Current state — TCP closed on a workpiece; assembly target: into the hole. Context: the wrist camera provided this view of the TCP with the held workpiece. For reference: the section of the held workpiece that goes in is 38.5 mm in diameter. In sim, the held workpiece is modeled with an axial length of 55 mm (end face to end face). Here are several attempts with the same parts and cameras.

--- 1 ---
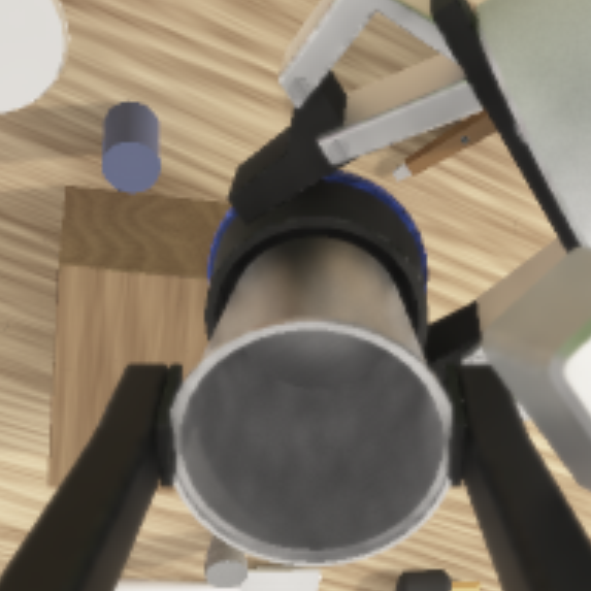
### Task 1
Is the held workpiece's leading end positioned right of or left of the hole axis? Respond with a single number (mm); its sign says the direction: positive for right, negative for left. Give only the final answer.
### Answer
-0.2
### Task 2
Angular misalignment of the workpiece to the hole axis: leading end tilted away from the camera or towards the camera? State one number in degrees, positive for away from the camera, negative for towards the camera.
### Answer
0.0
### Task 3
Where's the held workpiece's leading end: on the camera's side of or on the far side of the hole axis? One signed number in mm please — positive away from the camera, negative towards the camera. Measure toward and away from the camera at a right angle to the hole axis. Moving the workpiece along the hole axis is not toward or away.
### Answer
-2.6
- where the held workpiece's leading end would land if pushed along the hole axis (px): [316, 312]
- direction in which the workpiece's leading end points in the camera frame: [0.00, -0.52, 0.85]

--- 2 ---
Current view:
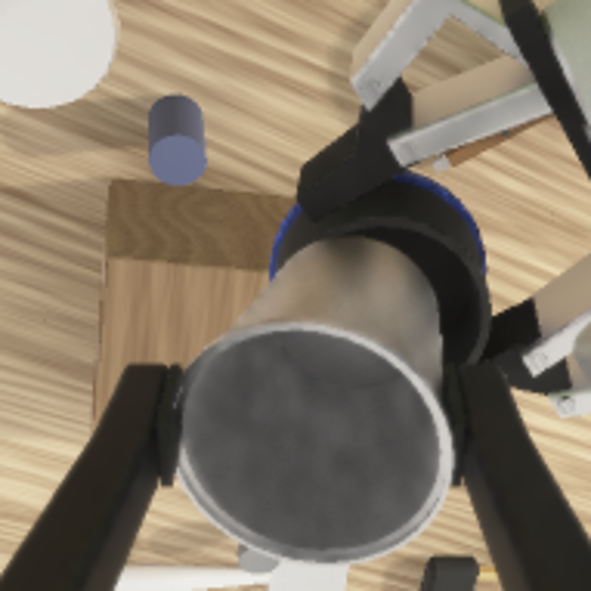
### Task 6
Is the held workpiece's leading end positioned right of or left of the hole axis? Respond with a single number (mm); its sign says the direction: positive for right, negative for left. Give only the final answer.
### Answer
-6.3
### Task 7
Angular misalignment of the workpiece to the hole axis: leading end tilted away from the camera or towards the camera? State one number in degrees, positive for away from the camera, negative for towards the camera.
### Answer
1.1
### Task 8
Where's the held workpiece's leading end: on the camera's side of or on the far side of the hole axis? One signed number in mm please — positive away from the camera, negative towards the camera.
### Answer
-5.1
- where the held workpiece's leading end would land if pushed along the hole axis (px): [353, 302]
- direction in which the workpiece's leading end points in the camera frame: [0.17, -0.53, 0.83]
